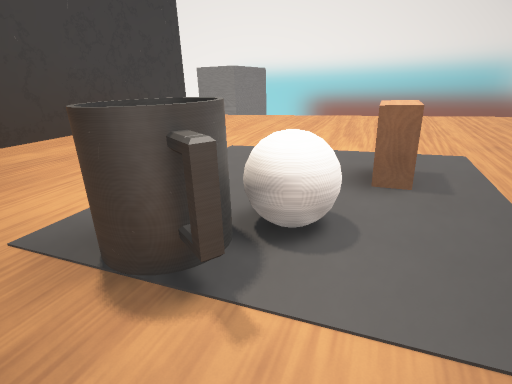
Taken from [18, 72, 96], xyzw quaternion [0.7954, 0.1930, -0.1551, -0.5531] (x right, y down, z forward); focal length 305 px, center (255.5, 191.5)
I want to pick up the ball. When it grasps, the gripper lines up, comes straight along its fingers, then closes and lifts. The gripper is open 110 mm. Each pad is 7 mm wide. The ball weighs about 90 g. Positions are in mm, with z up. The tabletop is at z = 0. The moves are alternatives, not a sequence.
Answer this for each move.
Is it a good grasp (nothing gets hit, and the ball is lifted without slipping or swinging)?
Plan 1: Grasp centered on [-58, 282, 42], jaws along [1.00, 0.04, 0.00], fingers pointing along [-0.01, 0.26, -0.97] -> No.
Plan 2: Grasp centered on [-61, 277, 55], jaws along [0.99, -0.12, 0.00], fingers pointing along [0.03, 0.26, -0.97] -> No.
